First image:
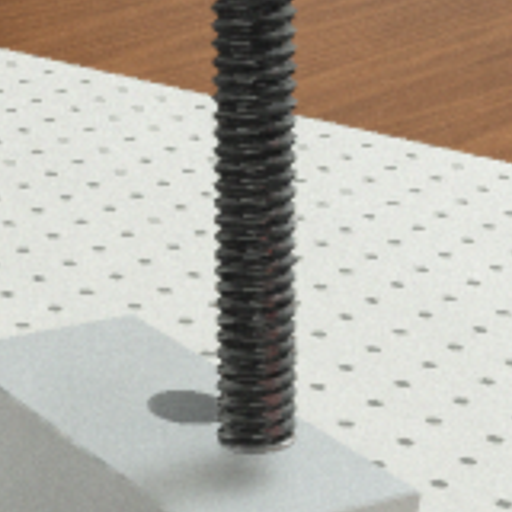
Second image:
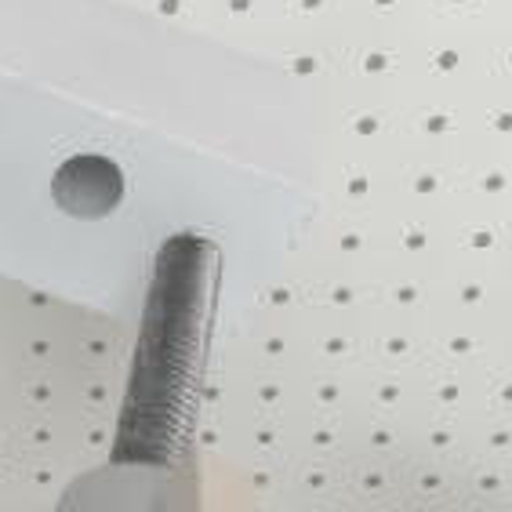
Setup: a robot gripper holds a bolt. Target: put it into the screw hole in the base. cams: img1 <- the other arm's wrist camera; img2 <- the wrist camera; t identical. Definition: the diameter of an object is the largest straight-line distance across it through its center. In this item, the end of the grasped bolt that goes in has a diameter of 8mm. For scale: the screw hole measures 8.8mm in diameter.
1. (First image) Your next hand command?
Tilt the bolt's tail end 7° right and 4° towards the camera, pivoting on its leading end. Shift the bolt 7.3 mm left and 13.0 mm away from the camera. Then slide it straight in.
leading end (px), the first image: (256, 441)
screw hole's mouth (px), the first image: (187, 406)
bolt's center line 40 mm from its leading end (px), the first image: (253, 33)
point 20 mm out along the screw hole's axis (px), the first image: (208, 226)
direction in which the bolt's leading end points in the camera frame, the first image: [0.09, 0.91, 0.40]
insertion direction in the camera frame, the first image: [-0.02, 0.87, 0.50]
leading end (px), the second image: (190, 257)
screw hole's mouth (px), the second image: (87, 187)
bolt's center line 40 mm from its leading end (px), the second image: (149, 461)
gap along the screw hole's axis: 2.8 mm
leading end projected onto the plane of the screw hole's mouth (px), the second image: (189, 246)
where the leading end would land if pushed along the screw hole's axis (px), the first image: (253, 466)
